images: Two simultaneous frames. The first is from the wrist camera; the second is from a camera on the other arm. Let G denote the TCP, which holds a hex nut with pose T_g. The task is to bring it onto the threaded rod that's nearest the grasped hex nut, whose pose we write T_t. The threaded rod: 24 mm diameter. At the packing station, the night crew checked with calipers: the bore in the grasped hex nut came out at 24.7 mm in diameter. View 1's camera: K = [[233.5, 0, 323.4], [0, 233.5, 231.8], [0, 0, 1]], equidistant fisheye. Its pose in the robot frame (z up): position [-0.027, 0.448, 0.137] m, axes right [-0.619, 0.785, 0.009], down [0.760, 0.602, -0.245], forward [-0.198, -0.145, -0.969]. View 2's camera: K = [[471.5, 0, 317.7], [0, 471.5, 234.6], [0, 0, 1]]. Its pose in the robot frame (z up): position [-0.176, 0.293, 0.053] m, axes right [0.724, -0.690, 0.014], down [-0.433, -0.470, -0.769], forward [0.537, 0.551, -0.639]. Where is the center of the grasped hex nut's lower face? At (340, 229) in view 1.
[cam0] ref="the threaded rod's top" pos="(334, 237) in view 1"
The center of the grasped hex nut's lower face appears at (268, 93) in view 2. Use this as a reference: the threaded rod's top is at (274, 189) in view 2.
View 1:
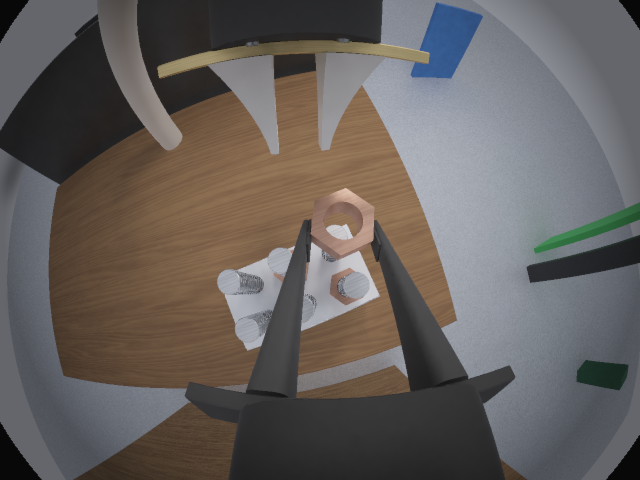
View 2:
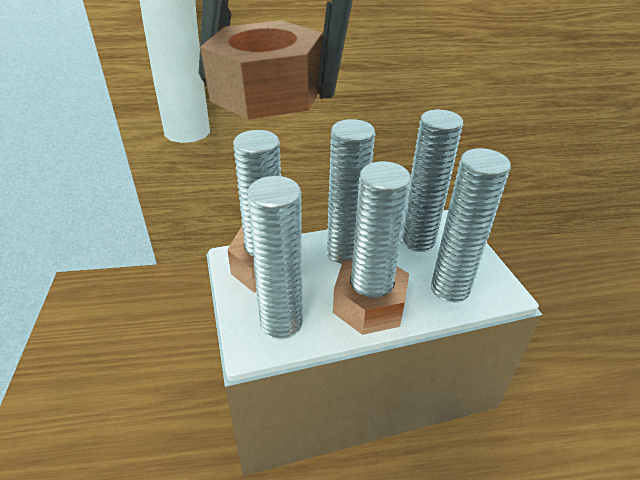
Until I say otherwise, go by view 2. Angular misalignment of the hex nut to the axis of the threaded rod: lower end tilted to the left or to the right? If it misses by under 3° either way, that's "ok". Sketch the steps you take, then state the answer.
Lower end at (268, 93)
20 mm back along its center line: (262, 40)
If it were straight, that would be at (264, 40)
The difference has a component of 2.0 px to the left
At about 2.81 px/mm, that's 2.0 / 2.81 = 0.7 mm
Its tail end leans asin(0.7 / 20) = 2° that way, so its lower end points to the right
Answer: ok
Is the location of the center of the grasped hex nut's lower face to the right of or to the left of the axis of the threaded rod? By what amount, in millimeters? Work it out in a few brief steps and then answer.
Lower end at (268, 93), threaded rod at (274, 189)
Gap along the axis ≈ 41.5 mm
Pushed straight on, it lands at (273, 184)
Its miss has a component of 0.8 px to the left
Scale that way ≈ 2.29 px/mm
Offset = 0.8 / 2.29 = 0.3 mm
Answer: 0.3 mm left
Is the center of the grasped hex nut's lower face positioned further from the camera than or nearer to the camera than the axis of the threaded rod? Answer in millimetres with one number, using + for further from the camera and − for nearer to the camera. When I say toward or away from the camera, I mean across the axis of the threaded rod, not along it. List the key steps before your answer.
View 2: lower end at (268, 93), threaded rod at (274, 189)
View 1: lower end at (340, 229), threaded rod at (334, 237)
Let g be the gap along the axis, d the offset away from view 2's camera, and s the offset to the right in view 2
s ≈ -0.3 mm
In view 2 it looks 36.8 mm out along the axis: 0.83 g + 0.56 d = 36.8
In view 1 it looks 6.1 mm out along the axis: 0.23 g - 0.86 d - 0.46 s = 6.1
Solving: g = 41.5 mm, d = 4.2 mm
Answer: 4.2
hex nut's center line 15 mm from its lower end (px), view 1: (342, 222)
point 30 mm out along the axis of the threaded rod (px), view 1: (337, 228)
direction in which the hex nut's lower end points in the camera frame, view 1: [-0.04, 0.27, 0.96]
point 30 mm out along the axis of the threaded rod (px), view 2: (270, 126)
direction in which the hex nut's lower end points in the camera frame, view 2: [0.02, 0.76, 0.65]
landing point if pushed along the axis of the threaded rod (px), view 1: (336, 241)
